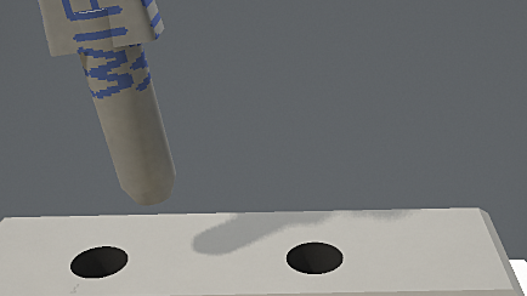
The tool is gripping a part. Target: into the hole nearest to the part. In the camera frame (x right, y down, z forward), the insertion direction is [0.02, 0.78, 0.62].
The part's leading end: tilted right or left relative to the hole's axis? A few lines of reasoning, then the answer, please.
Leading end at [153, 196]
10 mm back along its center line: [125, 98]
If it were straight, that would be at [137, 99]
The difference has a component of 11.0 px left
At about 11.14 px/mm, that's 11.0 / 11.14 = 1.0 mm
Its back end leans asin(1.0 / 10) = 6° that way, so its leading end points right
Answer: Right

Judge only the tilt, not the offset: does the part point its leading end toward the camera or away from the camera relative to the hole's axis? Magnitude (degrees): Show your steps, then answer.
If it were straight, the part would be seen about 62° from end-on
It's seen about 66° from end-on
Its back end leans 66 - 62 = 4° away from the camera, so its leading end points toward the camera
Answer: Toward, 4°
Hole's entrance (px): [99, 261]
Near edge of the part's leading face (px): [155, 204]
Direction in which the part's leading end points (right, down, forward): [0.14, 0.80, 0.58]
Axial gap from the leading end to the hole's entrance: 7.7 mm
